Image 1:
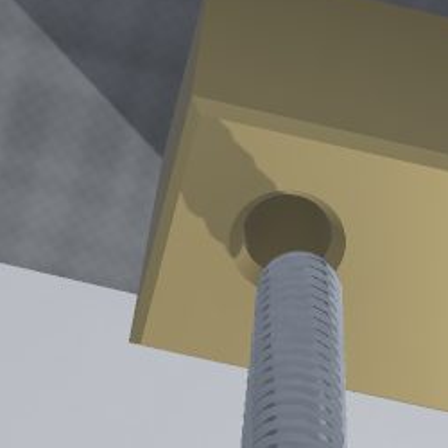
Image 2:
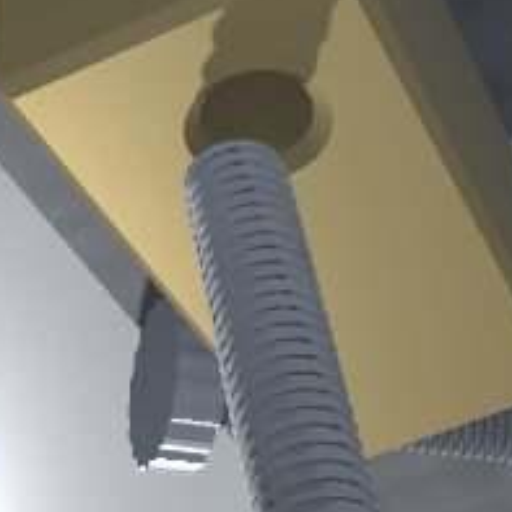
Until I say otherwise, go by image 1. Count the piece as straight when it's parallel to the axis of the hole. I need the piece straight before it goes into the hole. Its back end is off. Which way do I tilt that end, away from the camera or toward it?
Away from the camera.
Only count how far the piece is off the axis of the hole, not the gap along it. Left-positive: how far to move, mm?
1.0 mm
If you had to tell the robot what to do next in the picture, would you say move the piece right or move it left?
I'd say move it left.
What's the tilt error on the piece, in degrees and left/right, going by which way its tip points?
2° right
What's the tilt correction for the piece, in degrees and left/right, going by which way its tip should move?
2° left
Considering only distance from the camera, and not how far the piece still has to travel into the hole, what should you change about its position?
Move it closer to the camera
